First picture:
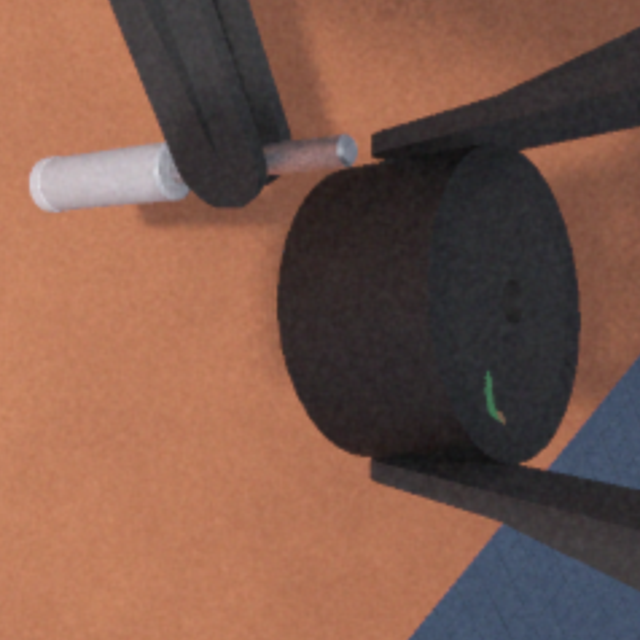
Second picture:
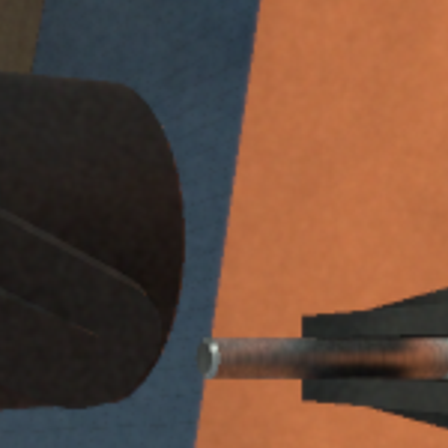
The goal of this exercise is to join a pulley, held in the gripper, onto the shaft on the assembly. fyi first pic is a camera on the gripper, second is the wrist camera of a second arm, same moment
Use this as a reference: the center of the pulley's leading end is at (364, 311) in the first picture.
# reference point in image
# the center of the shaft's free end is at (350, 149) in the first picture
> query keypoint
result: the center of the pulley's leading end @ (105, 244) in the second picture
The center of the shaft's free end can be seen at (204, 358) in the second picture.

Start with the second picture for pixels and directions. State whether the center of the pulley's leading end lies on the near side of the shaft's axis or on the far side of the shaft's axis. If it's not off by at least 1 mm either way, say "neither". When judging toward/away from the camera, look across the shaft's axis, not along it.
far side

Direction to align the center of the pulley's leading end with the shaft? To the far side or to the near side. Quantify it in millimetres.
17.9 mm to the near side

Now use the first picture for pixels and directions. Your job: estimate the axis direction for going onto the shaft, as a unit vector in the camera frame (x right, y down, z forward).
[-0.74, 0.01, 0.68]

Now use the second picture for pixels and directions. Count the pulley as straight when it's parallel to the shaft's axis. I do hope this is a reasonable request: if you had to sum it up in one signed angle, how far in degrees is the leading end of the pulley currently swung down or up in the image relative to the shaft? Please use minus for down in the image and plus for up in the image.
+1.7°

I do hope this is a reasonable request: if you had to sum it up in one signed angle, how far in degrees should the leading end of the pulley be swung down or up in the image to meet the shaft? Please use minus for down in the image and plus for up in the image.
-1.7°

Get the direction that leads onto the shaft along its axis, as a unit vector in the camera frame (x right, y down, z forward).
[0.89, 0.00, 0.45]

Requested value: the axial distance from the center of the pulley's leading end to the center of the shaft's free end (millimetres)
3.6

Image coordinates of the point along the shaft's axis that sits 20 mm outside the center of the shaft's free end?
(27, 358)

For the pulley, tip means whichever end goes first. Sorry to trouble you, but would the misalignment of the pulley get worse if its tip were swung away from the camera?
Yes

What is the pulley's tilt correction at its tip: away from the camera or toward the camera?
The tip needs 3.0° toward the camera.

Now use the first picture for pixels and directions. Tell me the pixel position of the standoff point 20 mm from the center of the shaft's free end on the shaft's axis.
(485, 134)

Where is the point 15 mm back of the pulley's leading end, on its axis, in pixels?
(467, 304)

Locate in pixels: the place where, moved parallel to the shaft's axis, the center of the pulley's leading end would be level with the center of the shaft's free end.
(341, 311)

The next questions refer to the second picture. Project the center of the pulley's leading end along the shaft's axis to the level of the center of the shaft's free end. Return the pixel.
(133, 246)

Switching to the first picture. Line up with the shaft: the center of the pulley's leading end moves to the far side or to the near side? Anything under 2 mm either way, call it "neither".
far side

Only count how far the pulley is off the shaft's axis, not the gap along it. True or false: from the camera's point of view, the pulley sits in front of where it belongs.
True
